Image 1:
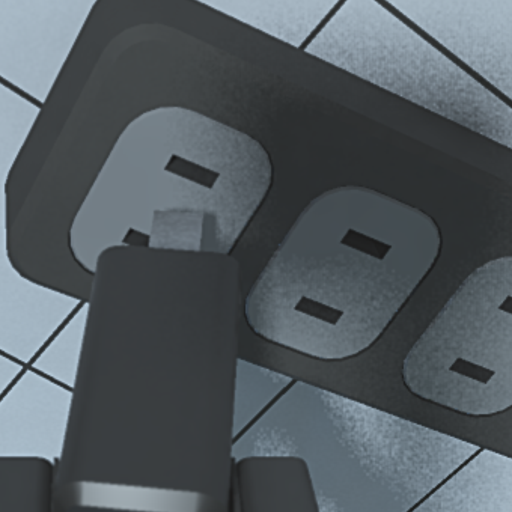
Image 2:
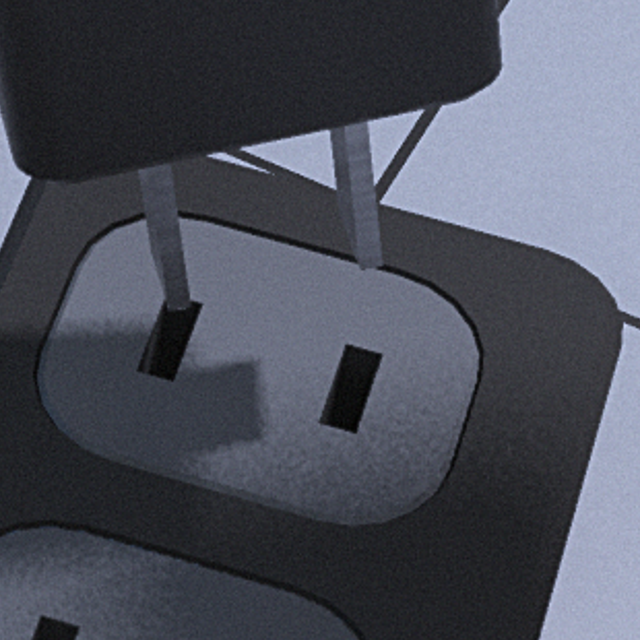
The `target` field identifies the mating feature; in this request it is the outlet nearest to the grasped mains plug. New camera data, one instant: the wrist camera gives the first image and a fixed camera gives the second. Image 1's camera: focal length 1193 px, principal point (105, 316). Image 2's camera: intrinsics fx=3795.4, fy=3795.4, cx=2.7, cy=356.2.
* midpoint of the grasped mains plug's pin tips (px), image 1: (176, 250)
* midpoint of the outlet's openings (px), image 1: (170, 208)
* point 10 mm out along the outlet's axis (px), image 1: (179, 246)
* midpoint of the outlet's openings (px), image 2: (260, 362)
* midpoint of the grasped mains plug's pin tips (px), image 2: (266, 263)
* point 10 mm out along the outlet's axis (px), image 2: (277, 264)
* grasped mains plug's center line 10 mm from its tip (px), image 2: (250, 142)
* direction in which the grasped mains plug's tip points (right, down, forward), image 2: [0.14, 0.75, 0.64]
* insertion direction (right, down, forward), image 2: [-0.06, 0.64, 0.77]
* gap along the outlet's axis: 10 mm
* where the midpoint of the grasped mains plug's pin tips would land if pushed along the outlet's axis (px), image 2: (249, 360)
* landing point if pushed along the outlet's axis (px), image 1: (167, 212)
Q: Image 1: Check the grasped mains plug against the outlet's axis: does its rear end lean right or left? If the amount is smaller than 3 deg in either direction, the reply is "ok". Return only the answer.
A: left
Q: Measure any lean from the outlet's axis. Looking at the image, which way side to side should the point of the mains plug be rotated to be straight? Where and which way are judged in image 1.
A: Left
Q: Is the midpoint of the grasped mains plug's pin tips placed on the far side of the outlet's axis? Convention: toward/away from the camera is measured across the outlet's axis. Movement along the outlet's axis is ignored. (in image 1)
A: yes
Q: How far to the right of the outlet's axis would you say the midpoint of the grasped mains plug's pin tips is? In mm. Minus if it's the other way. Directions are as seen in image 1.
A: 0
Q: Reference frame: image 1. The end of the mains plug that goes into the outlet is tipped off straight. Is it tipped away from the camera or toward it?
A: toward
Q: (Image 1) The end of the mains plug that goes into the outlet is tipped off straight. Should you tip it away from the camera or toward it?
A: away
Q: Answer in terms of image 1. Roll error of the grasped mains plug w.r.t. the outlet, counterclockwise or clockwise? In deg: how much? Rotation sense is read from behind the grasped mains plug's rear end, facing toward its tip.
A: 27 deg counterclockwise
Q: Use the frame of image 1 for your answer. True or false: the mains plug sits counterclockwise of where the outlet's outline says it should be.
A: True.
